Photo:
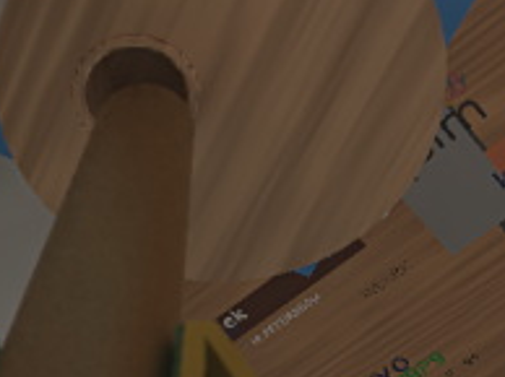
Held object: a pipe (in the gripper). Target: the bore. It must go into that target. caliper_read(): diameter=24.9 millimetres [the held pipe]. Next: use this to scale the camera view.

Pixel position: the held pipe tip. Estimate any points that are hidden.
(145, 129)

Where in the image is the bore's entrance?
(135, 96)

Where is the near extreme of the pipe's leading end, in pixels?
(159, 85)

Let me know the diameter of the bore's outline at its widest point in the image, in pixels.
103 px

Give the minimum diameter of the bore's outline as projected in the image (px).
93 px

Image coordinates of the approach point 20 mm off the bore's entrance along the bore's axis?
(123, 129)

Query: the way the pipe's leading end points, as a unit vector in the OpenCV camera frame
[-0.06, -0.29, 0.96]

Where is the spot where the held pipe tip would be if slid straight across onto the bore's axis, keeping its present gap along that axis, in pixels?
(130, 111)

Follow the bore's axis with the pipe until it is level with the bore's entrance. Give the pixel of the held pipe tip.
(150, 113)

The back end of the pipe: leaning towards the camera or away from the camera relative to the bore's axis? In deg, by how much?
0 deg

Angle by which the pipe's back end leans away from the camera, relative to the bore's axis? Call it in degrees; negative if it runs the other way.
0

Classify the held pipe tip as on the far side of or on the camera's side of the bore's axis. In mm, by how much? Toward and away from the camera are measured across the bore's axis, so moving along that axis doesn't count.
far side, 3.5 mm

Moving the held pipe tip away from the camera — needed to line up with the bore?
no

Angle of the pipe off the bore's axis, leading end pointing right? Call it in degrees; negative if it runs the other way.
-1
